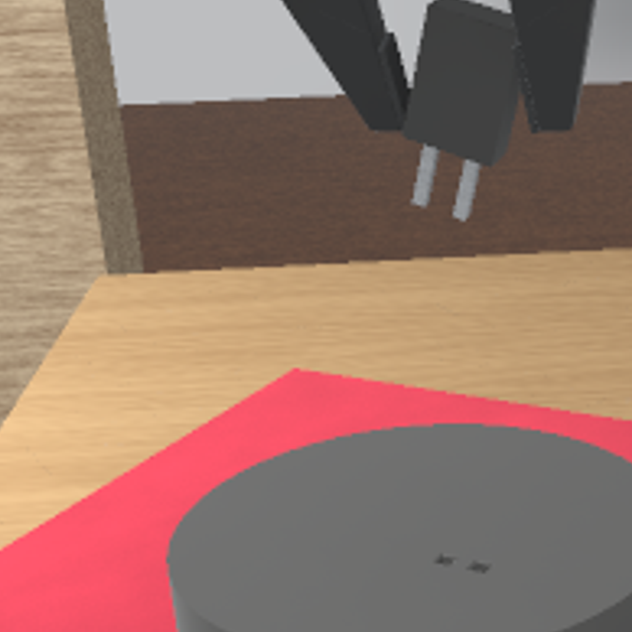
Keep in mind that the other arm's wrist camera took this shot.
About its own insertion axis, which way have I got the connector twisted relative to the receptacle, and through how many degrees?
Counterclockwise, through 10 degrees.
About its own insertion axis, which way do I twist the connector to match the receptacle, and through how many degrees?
Clockwise, through 10 degrees.
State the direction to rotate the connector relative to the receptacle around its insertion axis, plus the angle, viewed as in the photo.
clockwise, 10°
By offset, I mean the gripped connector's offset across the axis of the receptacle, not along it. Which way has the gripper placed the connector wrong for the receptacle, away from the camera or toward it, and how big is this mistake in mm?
Toward the camera, 4 mm.
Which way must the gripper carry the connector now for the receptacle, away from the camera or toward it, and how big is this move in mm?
Away from the camera, 4 mm.
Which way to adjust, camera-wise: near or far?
Far.
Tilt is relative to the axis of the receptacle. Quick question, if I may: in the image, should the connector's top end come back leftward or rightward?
It should come back 15° leftward.
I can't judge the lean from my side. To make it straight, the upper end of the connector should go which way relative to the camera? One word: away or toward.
away
